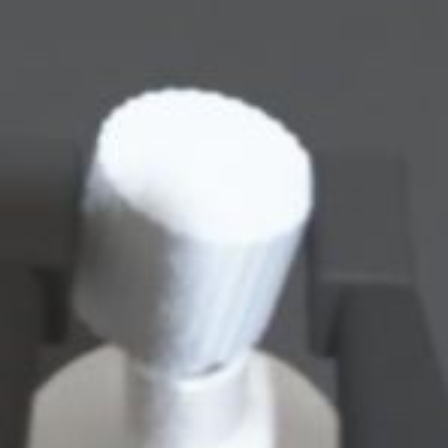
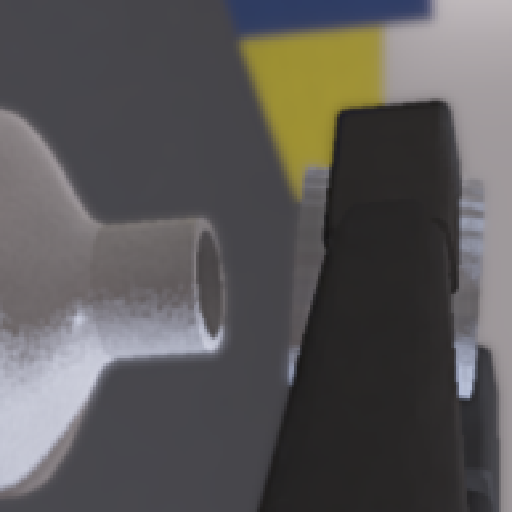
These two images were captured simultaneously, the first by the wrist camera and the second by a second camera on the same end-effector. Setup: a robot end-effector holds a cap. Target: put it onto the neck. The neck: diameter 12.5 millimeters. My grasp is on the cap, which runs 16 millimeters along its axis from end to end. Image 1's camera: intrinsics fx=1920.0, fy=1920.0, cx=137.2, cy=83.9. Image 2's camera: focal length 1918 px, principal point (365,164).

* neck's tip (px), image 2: (210,283)
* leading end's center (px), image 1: (167,288)
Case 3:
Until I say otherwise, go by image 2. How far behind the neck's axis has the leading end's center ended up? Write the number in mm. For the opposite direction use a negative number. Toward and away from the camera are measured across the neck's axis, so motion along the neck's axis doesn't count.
-2.9
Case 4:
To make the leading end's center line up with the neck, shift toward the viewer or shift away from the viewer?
away
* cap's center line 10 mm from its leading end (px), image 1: (192,212)
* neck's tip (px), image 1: (186,338)
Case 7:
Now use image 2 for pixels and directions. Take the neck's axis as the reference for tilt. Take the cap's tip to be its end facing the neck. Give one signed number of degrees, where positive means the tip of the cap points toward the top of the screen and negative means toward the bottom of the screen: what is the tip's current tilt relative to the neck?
9
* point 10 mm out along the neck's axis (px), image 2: (315,275)
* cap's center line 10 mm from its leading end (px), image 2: (408,282)
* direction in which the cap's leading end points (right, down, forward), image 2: [-1.00, -0.07, 0.01]
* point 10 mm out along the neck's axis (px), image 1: (189,265)
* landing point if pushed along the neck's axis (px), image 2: (202,282)
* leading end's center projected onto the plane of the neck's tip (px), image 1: (165,353)
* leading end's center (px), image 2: (298,274)
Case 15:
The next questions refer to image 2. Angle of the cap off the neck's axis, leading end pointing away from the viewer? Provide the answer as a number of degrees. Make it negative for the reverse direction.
-8
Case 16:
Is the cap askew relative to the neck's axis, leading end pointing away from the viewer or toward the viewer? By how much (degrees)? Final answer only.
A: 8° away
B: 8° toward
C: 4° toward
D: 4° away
B
